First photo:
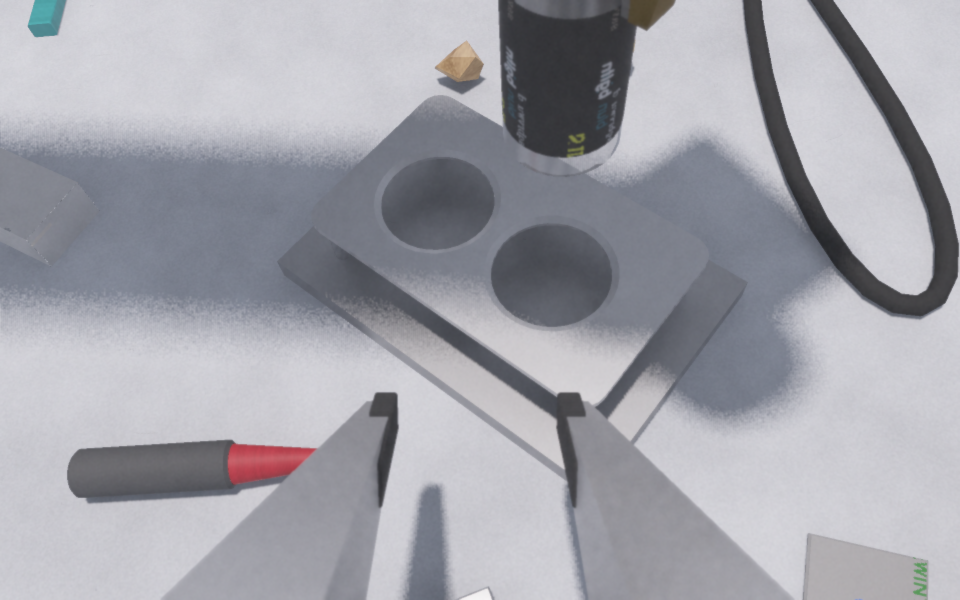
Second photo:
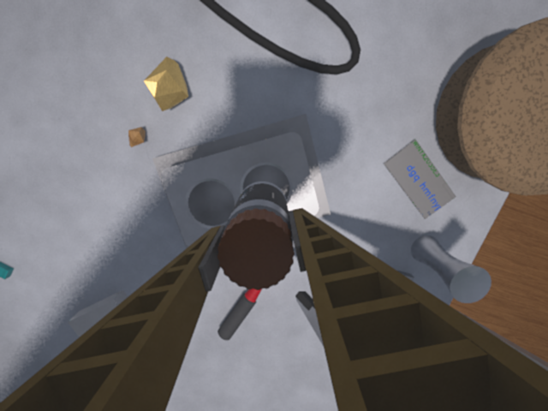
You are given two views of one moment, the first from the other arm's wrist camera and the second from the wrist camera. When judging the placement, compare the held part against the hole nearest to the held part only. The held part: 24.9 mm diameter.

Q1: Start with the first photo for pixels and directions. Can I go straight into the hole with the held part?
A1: Yes. It's lined up and straight, so push it straight in.
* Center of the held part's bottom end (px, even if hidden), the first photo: (561, 136)
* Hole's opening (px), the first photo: (551, 271)
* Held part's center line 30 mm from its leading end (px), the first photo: (567, 27)
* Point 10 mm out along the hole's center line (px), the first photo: (551, 251)
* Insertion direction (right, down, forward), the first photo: [0.06, 0.48, 0.87]
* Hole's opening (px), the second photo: (266, 188)
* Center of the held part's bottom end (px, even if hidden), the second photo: (262, 204)
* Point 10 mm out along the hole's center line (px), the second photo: (265, 191)
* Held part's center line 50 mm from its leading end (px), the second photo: (258, 237)
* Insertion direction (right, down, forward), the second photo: [0.00, -0.25, 0.97]
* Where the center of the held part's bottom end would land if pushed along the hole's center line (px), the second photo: (265, 185)
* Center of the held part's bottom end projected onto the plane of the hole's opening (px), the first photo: (556, 265)
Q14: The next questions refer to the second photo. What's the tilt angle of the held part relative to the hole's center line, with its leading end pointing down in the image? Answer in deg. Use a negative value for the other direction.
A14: 0
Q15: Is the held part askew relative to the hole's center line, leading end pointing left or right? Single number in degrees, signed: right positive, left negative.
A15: 0
